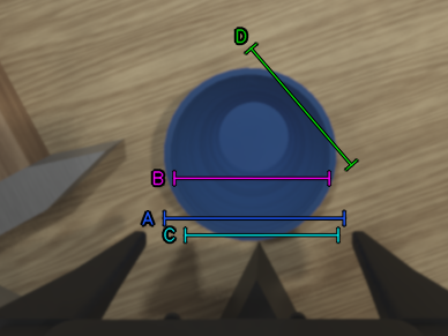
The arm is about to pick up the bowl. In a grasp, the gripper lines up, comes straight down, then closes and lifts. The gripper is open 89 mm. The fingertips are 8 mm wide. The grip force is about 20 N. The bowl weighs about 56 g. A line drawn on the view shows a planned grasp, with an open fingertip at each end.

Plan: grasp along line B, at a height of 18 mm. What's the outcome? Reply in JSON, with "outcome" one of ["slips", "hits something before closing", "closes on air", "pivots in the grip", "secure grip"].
{"outcome": "secure grip"}
